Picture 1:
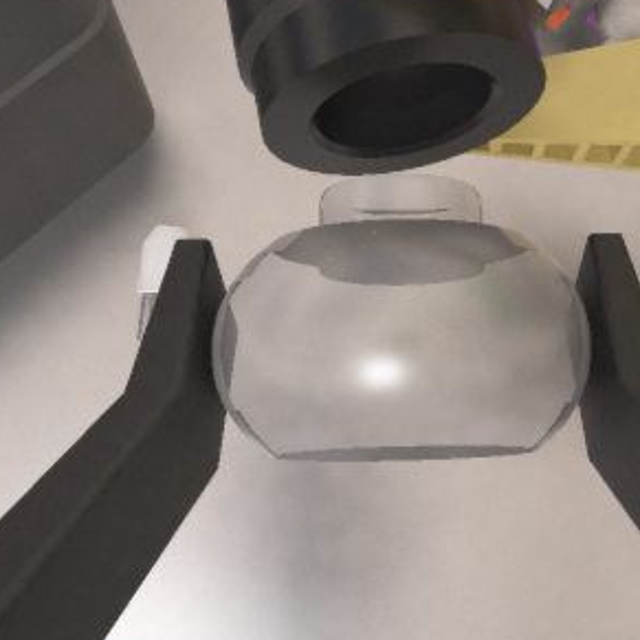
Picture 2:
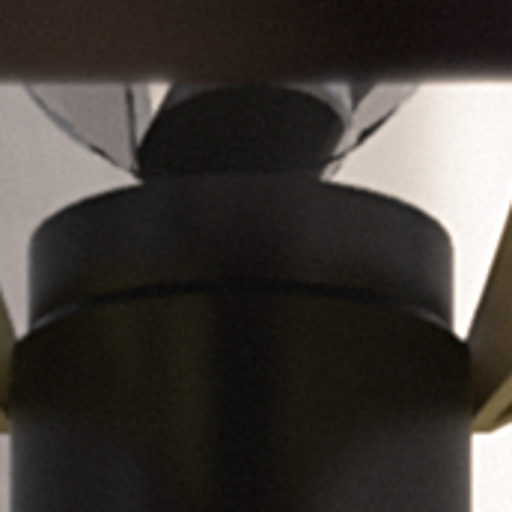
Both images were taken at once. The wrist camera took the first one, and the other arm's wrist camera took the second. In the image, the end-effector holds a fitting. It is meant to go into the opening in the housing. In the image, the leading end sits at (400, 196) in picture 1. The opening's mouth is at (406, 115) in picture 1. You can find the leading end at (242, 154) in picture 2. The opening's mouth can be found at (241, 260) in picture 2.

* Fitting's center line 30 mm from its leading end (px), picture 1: (404, 428)
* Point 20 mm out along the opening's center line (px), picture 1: (437, 255)
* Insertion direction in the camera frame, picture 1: [-0.21, -0.95, 0.23]
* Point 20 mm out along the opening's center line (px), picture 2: (241, 45)
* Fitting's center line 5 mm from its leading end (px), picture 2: (238, 107)
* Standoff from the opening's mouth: 11.2 mm
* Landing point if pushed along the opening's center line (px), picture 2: (242, 271)
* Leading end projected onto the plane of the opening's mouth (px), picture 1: (383, 119)

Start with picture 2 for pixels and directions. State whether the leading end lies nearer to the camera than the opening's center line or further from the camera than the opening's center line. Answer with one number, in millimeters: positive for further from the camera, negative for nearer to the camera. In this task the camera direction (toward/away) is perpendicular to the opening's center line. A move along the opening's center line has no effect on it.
+3.1

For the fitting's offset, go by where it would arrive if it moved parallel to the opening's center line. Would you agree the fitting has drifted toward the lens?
No

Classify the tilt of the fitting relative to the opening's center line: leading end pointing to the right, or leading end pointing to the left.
Right

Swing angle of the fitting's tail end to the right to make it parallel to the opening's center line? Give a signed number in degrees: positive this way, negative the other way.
+5

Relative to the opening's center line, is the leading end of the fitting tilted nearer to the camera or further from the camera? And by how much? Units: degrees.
Nearer, 11°
